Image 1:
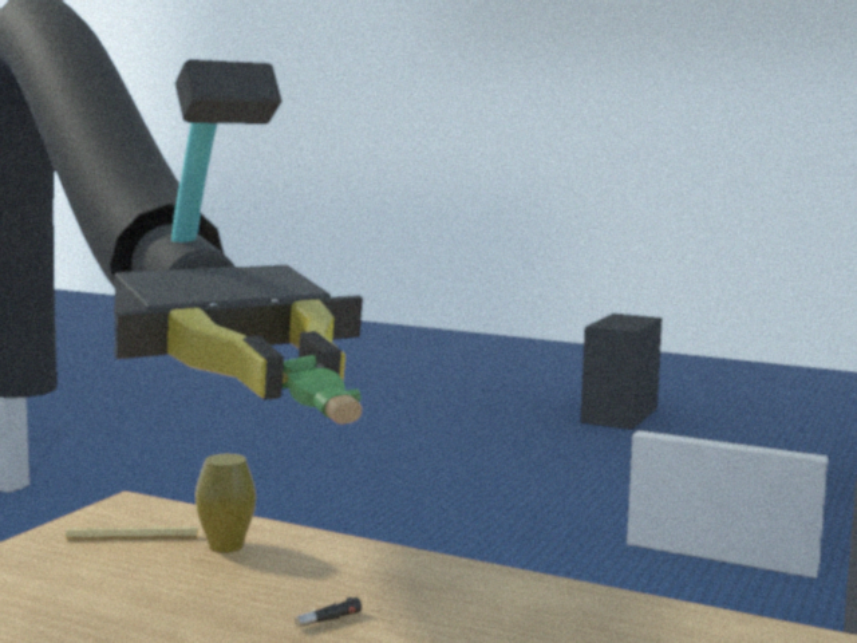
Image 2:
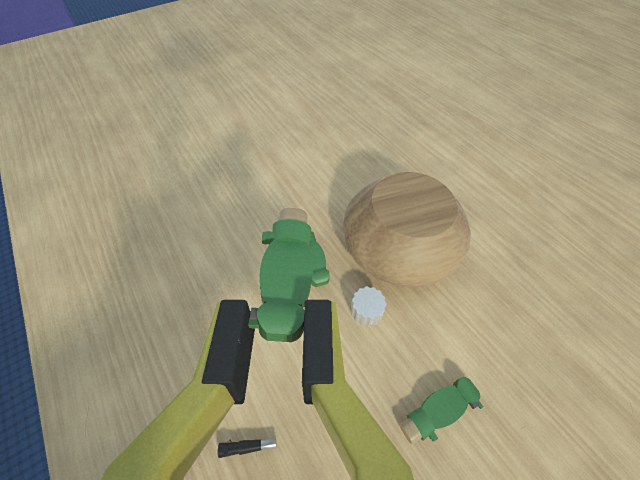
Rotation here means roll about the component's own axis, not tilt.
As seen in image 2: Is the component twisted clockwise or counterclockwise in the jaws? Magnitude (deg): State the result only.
Clockwise, 5°
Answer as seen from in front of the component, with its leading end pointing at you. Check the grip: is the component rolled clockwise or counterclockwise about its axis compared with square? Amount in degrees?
Counterclockwise, 5°
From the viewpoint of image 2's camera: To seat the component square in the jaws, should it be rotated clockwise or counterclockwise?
Counterclockwise
